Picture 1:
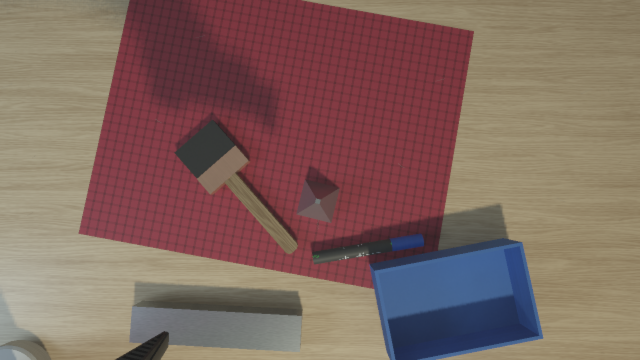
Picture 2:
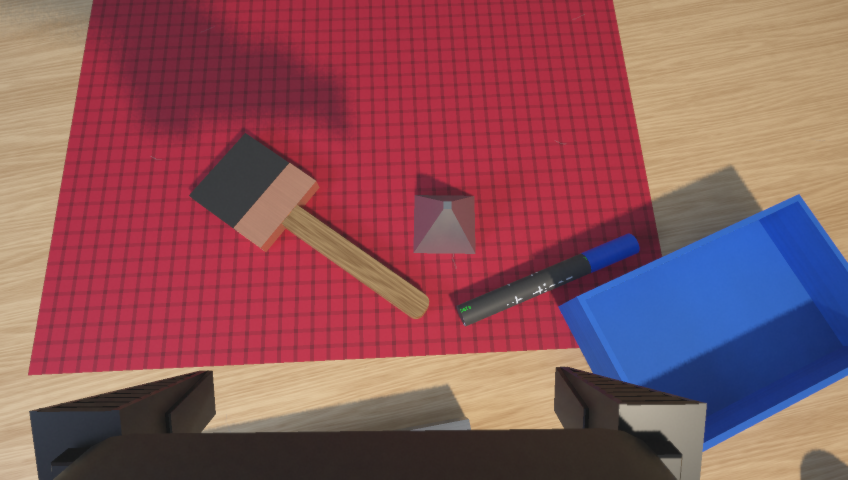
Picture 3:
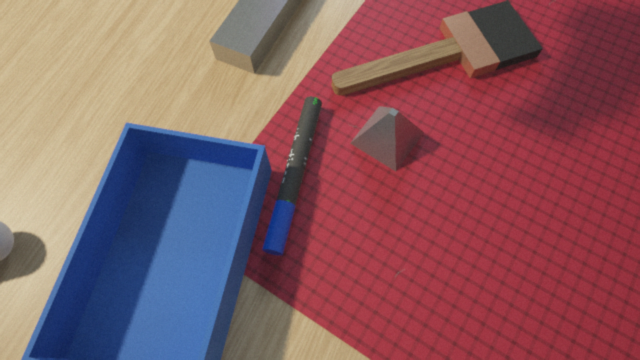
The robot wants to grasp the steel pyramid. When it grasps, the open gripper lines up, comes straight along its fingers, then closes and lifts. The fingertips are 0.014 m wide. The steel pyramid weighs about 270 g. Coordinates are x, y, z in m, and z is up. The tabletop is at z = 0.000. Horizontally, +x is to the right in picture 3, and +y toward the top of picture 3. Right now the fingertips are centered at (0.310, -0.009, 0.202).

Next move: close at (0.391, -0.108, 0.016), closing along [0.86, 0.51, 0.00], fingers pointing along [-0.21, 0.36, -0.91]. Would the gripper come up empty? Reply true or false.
true
